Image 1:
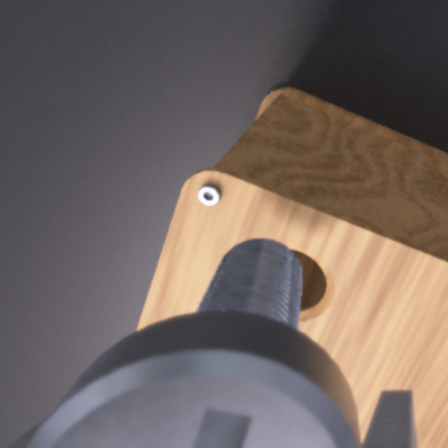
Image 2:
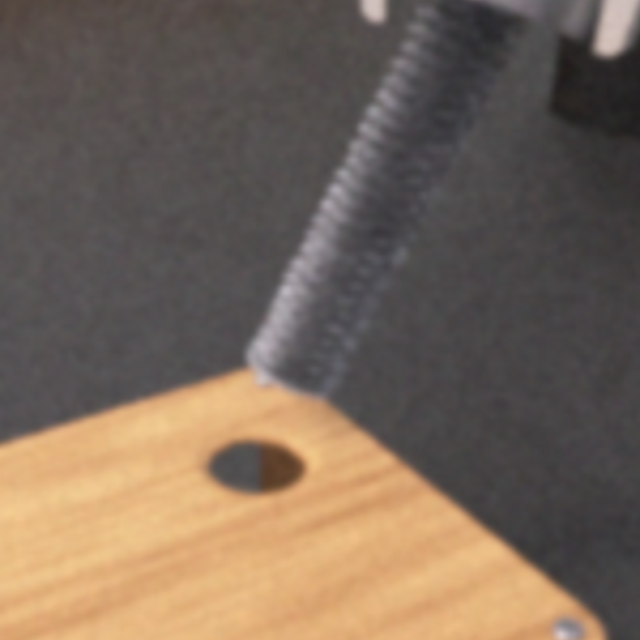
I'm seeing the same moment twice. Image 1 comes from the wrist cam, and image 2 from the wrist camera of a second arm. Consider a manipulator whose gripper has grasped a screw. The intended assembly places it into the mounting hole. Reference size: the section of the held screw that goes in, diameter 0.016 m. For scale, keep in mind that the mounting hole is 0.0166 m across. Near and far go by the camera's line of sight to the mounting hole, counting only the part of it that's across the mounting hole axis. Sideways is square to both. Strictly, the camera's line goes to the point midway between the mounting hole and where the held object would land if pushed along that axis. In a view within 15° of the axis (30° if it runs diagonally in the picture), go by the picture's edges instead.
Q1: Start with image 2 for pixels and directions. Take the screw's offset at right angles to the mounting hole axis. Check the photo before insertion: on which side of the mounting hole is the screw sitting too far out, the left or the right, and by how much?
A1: The right, 5 mm
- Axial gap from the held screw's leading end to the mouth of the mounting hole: 11 mm
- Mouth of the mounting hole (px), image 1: x=286, y=283
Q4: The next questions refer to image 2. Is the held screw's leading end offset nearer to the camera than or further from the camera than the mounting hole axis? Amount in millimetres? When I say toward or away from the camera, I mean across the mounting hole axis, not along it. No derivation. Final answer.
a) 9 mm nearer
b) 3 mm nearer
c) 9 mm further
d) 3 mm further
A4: c
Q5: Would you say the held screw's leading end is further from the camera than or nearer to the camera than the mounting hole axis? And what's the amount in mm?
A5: Further, 9 mm
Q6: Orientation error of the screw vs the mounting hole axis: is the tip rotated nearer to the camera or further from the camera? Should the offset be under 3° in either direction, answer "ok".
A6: Nearer
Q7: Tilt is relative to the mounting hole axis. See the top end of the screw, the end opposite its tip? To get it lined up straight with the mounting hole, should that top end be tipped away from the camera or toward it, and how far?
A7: Toward the camera, 7 degrees.
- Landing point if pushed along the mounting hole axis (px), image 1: x=278, y=244
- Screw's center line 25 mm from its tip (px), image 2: x=357, y=242
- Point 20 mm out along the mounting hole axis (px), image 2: x=258, y=355
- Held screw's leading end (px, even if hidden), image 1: x=259, y=276
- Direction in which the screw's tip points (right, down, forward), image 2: [-0.40, 0.80, 0.45]
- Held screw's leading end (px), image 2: x=288, y=375
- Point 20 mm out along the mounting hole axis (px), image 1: x=252, y=348
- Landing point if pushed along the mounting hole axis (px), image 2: x=286, y=432
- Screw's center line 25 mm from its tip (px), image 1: x=247, y=321
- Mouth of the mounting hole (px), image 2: x=257, y=460
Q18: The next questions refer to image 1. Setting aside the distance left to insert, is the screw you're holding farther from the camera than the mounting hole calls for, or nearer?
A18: Nearer
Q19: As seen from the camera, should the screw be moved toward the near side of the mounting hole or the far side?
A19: far
